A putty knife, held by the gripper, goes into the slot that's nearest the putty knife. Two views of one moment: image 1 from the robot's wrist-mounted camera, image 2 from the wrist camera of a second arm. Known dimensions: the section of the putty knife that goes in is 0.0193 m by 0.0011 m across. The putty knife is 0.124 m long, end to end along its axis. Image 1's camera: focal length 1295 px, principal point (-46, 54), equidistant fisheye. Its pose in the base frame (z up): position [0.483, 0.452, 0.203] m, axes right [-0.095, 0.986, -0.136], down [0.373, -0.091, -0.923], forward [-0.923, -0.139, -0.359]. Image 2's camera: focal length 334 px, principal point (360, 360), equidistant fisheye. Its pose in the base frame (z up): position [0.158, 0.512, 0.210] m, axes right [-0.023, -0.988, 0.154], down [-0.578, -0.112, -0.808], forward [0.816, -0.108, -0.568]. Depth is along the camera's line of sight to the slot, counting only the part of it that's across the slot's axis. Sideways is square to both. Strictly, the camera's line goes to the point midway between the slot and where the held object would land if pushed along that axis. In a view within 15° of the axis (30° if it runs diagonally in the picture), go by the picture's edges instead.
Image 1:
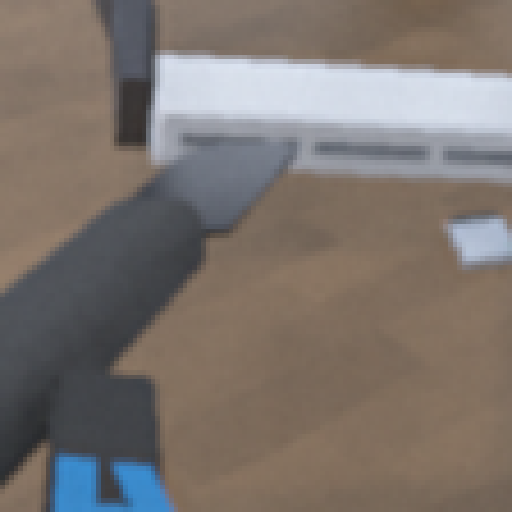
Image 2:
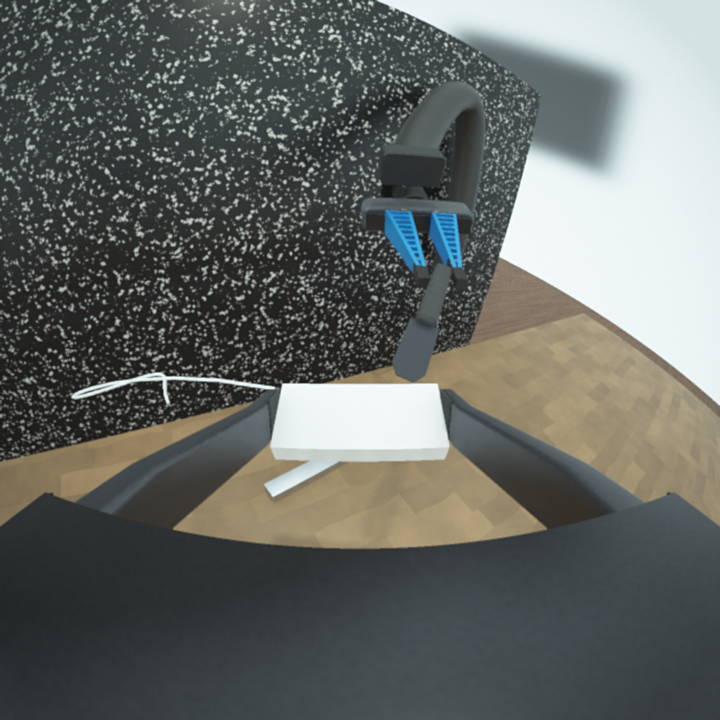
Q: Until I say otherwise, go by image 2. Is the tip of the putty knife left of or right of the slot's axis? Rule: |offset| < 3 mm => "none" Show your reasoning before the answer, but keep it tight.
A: Tip at (404, 378), slot at (407, 390)
Gap along the axis ≈ 6.0 mm
Pushed straight in, it lands at (406, 387)
Its miss has a component of 0.7 px left
Scale that way ≈ 1.97 px/mm
Offset = 0.7 / 1.97 = 0.4 mm
Answer: none
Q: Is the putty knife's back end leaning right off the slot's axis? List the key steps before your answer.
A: Tip at (404, 378)
50 mm back along its center line: (425, 322)
If it were straight, that would be at (397, 320)
The difference has a component of 27.6 px right
At about 1.59 px/mm, that's 27.6 / 1.59 = 17.4 mm
Its back end leans asin(17.4 / 50) = 20° that way, so its tip points left
Answer: yes
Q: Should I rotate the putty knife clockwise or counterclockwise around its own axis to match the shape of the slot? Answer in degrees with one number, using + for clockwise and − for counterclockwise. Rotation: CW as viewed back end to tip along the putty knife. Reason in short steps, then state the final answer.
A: Across its tip, its midline runs from (395, 374) to (413, 382)
Matched to the slot, that would run from (395, 376) to (414, 381)
So it's rolled about 12° counterclockwise
Answer: 12
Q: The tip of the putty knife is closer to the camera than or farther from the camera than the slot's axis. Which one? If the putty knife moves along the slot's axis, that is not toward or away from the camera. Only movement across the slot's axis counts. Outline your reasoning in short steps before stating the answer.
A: Image 2: tip at (404, 378), slot at (407, 390)
Image 1: tip at (250, 142), slot at (240, 144)
Let g be the gap along the axis, d the offset away from image 2's camera, and s the offset to the right in image 2
s ≈ -0.4 mm
In image 2 it looks 6.0 mm out along the axis: 0.76 g - 0.65 d = 6.0
In image 1 it looks 0.3 mm out along the axis: 0.31 g + 0.79 d - 0.52 s = 0.3
Solving: g = 6.0 mm, d = -2.2 mm
Answer: closer
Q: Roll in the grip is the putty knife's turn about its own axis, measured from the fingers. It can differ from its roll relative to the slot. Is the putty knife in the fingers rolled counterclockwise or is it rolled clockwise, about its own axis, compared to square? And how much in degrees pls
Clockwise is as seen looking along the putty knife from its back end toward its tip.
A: counterclockwise, 12°
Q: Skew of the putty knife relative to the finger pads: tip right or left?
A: left
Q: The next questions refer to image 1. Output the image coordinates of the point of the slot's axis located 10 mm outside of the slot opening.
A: (246, 162)
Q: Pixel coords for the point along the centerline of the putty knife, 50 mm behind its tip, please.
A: (154, 236)
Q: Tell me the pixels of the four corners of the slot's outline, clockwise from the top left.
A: (180, 133), (301, 140), (300, 155), (179, 148)
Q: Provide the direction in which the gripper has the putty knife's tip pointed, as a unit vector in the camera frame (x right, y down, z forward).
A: [0.45, -0.18, 0.87]
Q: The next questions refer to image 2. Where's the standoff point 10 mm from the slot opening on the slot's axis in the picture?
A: (405, 375)
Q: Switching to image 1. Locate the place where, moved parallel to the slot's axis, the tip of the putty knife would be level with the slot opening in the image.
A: (246, 132)
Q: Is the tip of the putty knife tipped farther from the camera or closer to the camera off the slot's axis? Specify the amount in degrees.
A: farther, 9°
